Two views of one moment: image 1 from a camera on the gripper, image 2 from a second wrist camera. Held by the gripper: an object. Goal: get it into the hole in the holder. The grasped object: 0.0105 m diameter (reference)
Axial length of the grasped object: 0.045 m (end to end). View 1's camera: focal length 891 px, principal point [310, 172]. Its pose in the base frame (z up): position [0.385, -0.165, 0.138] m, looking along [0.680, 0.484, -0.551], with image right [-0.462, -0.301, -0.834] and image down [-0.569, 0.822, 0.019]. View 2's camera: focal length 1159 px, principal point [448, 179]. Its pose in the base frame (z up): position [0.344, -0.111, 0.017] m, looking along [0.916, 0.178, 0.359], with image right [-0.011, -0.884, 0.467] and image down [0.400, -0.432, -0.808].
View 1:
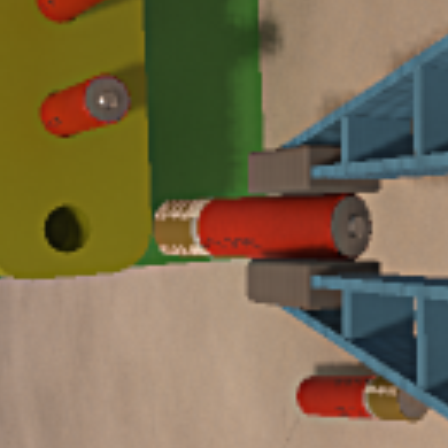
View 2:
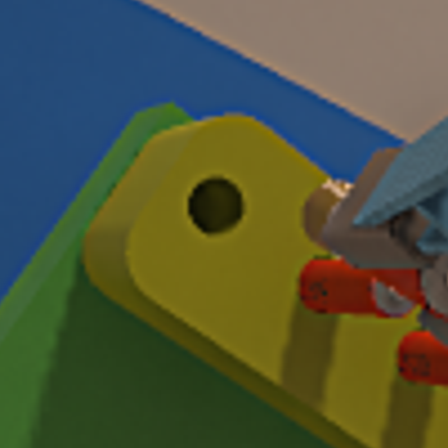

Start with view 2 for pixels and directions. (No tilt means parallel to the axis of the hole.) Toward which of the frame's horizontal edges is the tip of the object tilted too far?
Toward the top edge

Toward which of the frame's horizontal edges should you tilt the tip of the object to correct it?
Toward the bottom edge

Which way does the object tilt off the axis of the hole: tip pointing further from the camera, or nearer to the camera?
further

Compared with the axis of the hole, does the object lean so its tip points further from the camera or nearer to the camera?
further
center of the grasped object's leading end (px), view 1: [174, 227]
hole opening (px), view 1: [67, 228]
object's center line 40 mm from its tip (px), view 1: [333, 226]
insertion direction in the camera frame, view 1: [-0.55, 0.05, 0.83]
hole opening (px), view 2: [216, 206]
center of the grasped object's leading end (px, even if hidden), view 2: [334, 215]
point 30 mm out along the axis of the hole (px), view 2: [285, 200]
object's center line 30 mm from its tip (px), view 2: [412, 253]
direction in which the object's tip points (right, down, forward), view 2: [-0.42, -0.14, 0.90]
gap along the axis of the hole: 51.4 mm
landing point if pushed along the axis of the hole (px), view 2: [206, 222]
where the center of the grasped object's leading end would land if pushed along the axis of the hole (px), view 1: [82, 227]
